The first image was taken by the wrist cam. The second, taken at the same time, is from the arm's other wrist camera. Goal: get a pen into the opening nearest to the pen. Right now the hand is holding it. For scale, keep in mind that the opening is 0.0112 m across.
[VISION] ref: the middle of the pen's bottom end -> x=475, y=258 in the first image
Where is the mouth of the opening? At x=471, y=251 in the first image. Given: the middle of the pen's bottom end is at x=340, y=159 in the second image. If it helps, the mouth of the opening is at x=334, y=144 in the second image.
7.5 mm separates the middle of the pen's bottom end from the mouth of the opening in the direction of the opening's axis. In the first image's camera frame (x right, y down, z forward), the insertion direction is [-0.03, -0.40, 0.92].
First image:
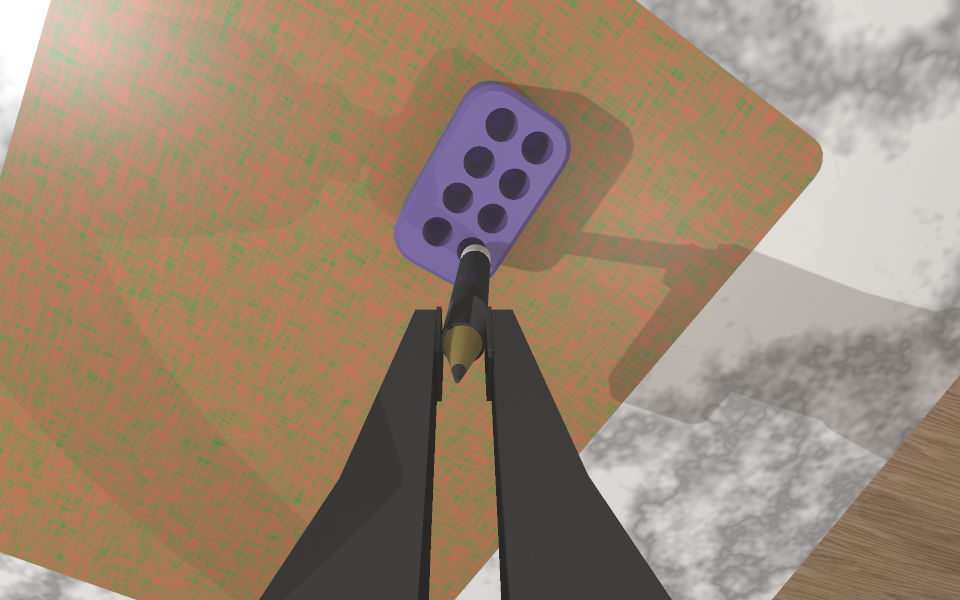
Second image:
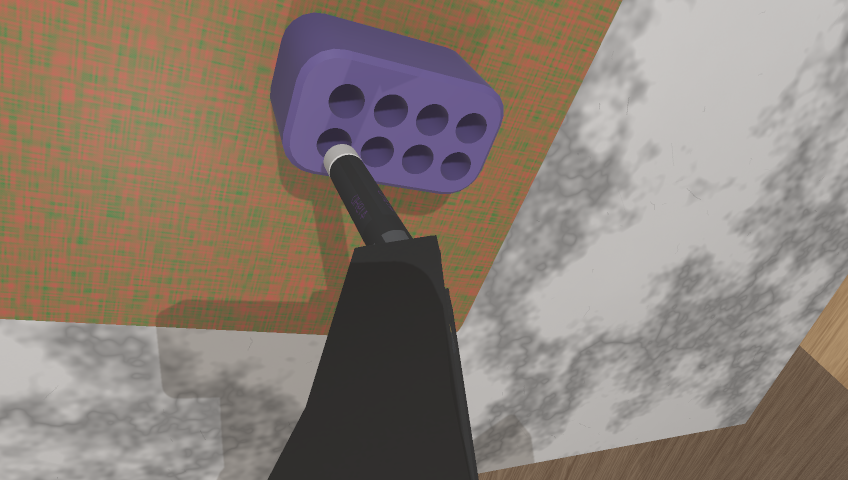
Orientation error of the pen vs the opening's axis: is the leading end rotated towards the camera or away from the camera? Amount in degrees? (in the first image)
away, 4°
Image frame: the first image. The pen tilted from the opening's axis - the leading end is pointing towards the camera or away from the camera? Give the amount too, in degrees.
away, 4°
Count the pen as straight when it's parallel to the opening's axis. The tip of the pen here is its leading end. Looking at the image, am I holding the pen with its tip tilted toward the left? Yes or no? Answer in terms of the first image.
No
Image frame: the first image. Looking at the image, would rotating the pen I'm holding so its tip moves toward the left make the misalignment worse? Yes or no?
No
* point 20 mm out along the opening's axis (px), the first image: x=472, y=270
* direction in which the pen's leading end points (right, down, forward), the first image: [0.03, -0.34, 0.94]
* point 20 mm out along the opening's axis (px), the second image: x=347, y=175
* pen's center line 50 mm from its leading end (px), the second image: x=388, y=240
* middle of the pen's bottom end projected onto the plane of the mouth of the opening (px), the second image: x=335, y=148
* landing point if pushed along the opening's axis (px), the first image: x=475, y=251
